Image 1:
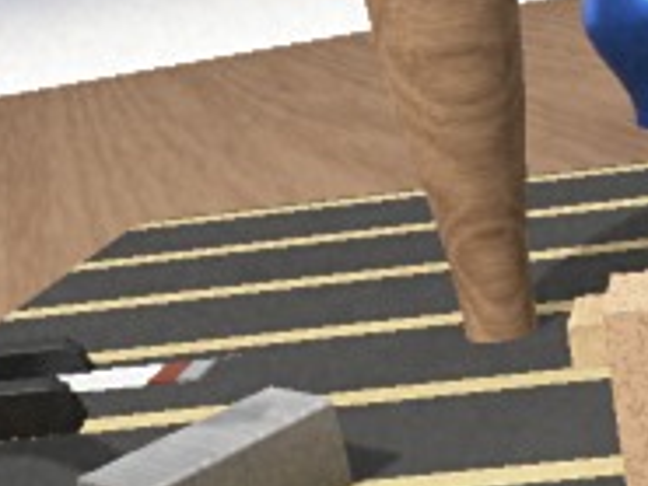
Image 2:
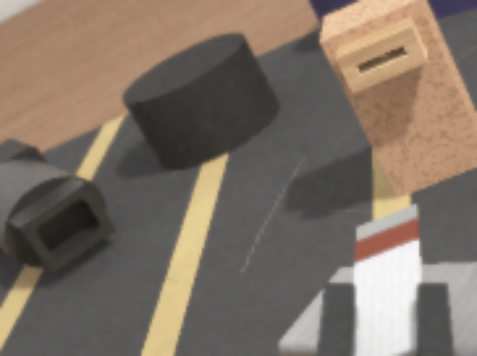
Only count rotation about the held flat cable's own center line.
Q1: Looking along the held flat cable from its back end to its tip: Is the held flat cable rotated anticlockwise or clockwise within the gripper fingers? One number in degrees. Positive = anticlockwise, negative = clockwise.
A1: +24
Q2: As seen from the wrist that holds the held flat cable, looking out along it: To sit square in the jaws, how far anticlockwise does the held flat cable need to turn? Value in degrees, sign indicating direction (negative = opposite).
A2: -24
